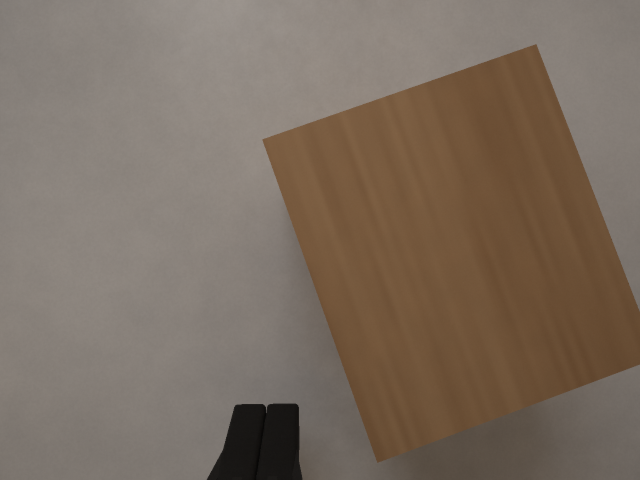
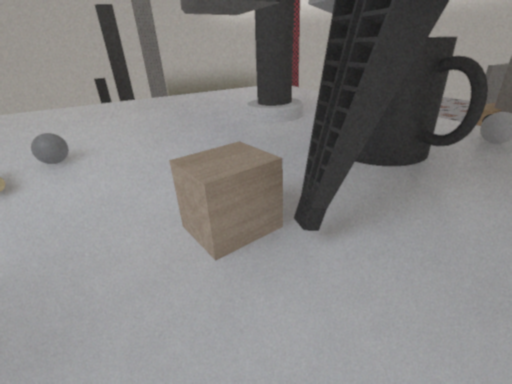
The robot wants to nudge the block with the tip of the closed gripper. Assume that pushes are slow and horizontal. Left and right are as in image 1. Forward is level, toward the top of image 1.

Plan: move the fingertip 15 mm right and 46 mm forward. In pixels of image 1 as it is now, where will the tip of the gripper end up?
[338, 211]

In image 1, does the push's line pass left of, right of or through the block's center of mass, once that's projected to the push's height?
Left of it

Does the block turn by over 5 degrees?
Yes.
